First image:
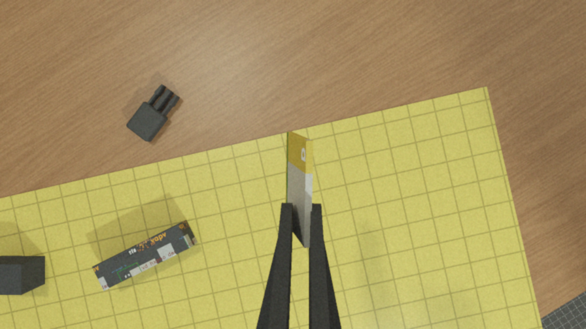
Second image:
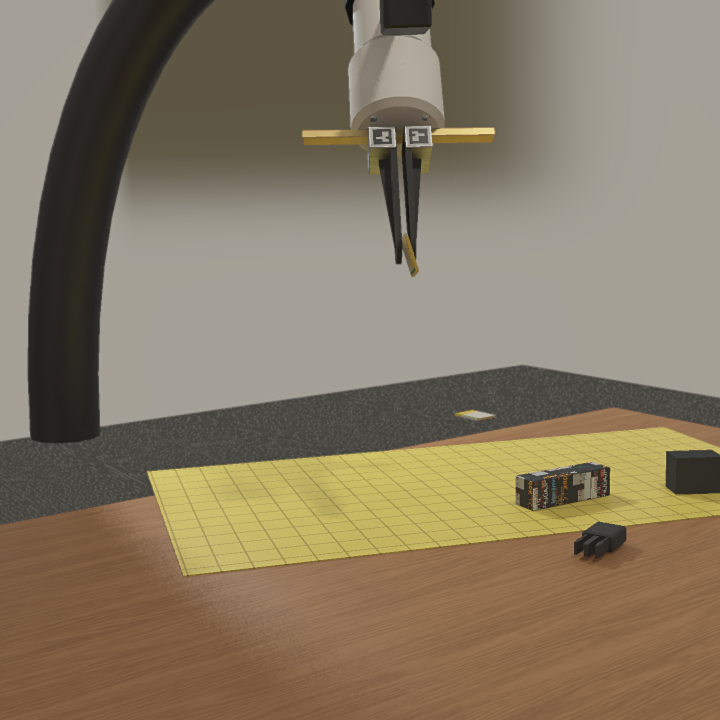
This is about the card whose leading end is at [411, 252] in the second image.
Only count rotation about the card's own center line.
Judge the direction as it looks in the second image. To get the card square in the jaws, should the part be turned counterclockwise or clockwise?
Clockwise

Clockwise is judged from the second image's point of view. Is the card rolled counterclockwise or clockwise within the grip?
Counterclockwise

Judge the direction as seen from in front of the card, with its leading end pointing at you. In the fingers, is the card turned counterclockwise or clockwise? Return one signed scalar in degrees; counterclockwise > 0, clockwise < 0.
16

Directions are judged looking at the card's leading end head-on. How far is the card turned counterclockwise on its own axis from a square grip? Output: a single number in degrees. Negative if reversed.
16
